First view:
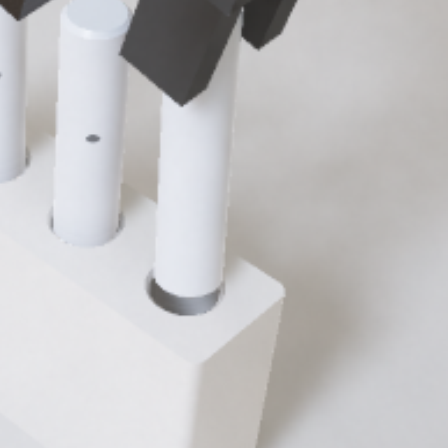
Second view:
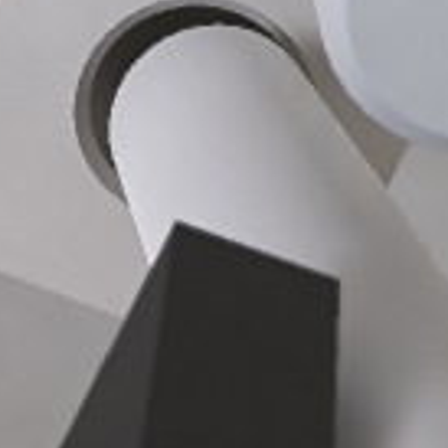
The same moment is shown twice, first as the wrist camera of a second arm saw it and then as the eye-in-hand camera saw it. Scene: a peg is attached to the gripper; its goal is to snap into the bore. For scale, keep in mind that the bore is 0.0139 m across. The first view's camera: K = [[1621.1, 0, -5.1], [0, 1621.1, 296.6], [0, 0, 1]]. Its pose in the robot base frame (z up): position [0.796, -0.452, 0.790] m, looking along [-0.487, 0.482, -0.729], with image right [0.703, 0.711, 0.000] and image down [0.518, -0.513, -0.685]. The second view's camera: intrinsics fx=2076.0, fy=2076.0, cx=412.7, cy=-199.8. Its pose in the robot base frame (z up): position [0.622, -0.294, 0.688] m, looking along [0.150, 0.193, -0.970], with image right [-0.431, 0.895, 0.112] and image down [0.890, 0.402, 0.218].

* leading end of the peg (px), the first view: (188, 280)
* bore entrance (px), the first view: (184, 286)
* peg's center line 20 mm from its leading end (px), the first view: (193, 195)
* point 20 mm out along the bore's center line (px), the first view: (194, 212)
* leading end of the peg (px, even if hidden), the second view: (210, 120)
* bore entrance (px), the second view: (195, 111)
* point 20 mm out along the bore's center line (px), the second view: (199, 241)
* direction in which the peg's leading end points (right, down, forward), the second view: [-0.24, -0.14, 0.96]
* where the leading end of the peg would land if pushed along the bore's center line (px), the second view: (210, 114)
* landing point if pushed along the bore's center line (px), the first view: (187, 283)
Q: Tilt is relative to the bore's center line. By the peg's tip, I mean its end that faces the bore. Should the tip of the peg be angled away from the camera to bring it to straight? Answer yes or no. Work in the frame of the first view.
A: yes
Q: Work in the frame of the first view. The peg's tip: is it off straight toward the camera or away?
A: Toward, by 8°.
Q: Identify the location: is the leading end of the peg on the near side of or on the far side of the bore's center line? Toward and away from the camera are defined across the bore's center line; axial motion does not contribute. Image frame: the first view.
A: far side
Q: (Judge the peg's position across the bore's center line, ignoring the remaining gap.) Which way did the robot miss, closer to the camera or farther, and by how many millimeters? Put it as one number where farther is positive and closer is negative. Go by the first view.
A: +1 mm
